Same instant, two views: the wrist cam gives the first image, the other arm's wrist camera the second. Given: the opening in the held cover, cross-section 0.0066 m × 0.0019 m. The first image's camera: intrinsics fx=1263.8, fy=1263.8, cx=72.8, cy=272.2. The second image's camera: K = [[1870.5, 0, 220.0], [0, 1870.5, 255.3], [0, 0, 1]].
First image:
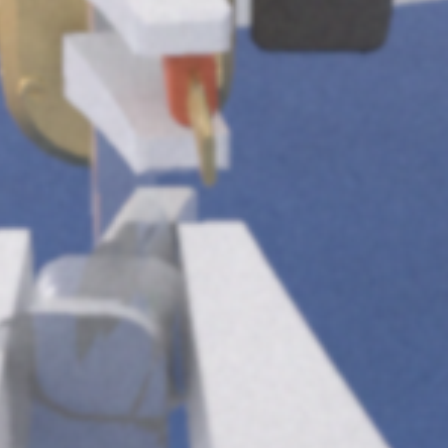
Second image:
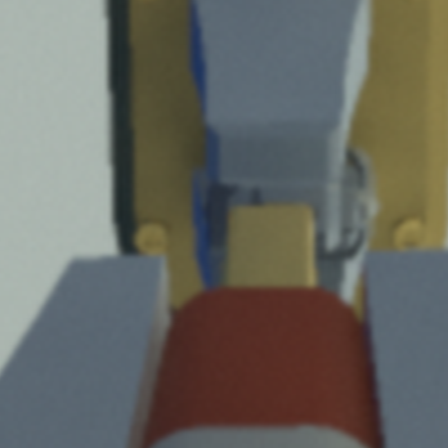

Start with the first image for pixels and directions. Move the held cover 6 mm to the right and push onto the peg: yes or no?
No. Tilt the held cover's rear end 10 degrees to the right and 8 degrees further from the camera, pivoting on its leading end. Then make that move, and guide it straight on.
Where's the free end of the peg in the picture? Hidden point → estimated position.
x=209, y=161
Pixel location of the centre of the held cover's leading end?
x=167, y=240
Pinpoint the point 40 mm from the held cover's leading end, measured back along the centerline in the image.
x=80, y=395
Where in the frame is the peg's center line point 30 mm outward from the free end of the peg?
x=233, y=263
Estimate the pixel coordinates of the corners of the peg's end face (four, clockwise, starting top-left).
x=203, y=135, x=216, y=135, x=215, y=186, x=203, y=186
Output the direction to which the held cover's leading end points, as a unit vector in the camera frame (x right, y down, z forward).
[0.22, -0.29, 0.93]
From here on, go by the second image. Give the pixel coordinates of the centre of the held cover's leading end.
x=267, y=219
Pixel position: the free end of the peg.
x=270, y=214
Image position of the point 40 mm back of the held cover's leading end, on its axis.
x=313, y=200
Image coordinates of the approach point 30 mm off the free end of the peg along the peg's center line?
x=274, y=136
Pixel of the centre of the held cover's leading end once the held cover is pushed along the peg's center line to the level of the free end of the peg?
x=263, y=288
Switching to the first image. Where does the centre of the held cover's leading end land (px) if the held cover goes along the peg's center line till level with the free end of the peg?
x=159, y=168
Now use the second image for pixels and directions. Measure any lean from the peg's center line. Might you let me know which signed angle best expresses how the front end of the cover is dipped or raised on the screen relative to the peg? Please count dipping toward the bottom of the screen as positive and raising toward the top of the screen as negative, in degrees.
-11°
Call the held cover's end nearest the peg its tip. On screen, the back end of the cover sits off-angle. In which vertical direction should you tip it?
Up
